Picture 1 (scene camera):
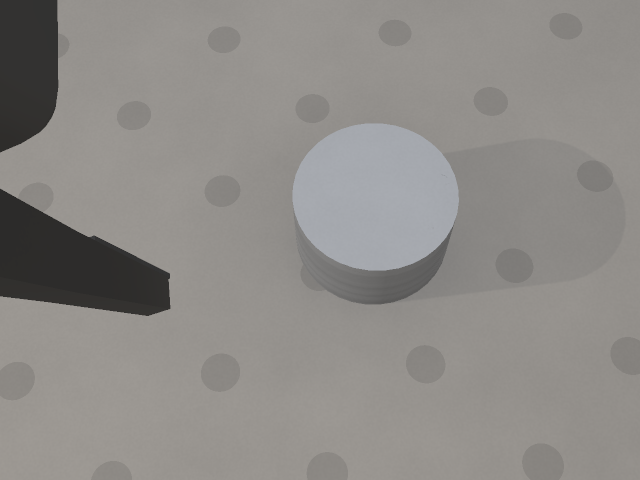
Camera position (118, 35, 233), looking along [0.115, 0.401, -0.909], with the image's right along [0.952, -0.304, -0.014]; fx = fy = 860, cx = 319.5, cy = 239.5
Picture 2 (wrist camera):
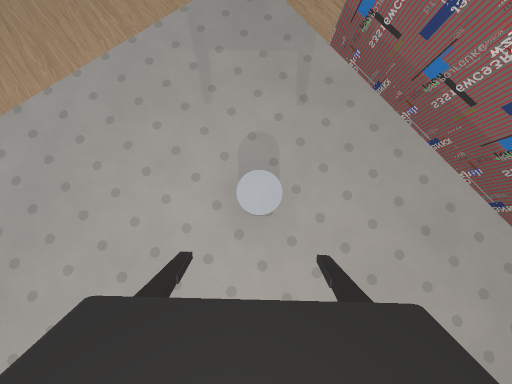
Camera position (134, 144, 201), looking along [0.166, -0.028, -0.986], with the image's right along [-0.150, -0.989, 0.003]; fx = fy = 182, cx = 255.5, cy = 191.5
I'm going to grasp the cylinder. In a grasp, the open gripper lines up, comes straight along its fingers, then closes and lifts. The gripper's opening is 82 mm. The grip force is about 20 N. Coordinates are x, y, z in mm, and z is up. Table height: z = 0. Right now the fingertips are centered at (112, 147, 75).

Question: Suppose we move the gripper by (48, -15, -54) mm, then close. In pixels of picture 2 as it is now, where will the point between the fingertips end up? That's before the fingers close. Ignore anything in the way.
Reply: (262, 194)

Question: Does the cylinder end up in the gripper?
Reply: Yes.

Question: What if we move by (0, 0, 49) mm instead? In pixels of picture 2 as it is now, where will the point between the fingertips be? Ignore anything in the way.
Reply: (254, 278)

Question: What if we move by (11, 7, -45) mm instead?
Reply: (245, 236)

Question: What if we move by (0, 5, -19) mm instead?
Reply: (248, 252)
